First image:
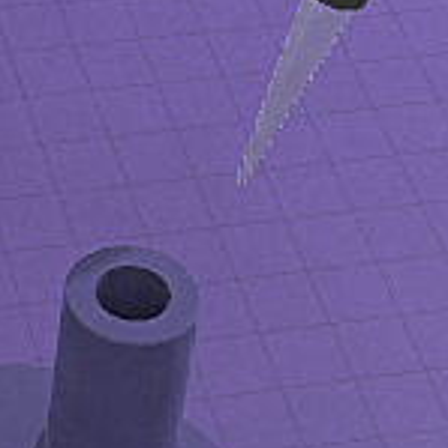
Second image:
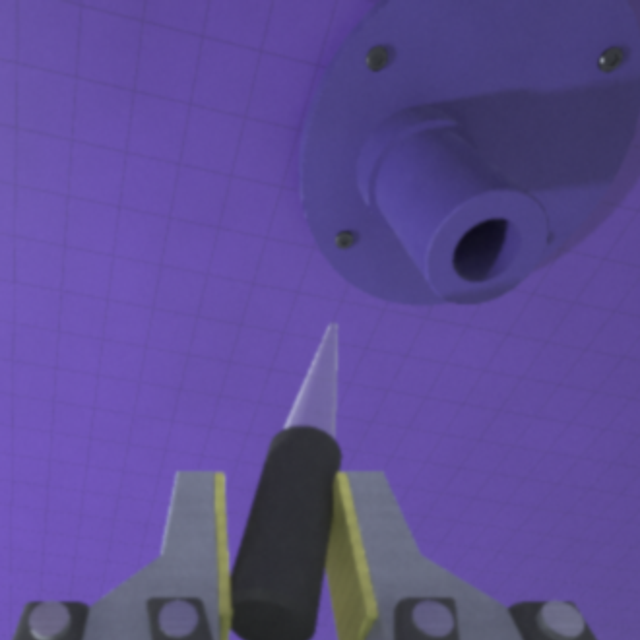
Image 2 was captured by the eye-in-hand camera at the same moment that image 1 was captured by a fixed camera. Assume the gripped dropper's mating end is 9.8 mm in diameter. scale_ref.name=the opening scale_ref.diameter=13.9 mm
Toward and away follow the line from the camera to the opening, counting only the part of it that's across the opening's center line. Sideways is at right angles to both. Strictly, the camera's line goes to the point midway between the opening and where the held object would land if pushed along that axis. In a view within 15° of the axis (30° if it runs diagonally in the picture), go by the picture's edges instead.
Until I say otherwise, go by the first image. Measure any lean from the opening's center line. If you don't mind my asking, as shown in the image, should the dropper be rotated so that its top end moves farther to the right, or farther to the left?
Its top end should move 14° farther to the left.
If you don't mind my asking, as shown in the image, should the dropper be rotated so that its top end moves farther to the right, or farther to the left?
Its top end should move 14° farther to the left.
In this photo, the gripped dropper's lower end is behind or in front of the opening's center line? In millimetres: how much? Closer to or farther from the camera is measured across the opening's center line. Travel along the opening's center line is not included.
Behind, 30 mm
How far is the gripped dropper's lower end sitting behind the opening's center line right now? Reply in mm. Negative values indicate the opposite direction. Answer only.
+30
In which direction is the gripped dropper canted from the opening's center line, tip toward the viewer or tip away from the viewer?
Toward
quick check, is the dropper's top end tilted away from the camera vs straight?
yes
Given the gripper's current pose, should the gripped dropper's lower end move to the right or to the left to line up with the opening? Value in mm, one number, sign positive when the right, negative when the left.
-16
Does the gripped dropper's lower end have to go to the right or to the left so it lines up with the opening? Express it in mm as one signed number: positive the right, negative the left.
-16
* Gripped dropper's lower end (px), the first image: (240, 181)
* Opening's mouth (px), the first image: (132, 293)
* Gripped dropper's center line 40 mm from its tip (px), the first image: (321, 16)
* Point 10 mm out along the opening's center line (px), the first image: (138, 254)
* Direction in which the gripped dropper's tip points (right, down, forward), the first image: [-0.32, 0.81, 0.50]
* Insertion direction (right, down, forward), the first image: [-0.06, 0.79, 0.61]
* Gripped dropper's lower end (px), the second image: (333, 326)
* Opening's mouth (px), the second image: (486, 251)
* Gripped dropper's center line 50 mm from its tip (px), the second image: (301, 467)
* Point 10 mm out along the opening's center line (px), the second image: (504, 271)
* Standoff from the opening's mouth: 3 mm
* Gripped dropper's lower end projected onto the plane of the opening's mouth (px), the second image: (330, 318)
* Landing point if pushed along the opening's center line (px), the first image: (237, 194)
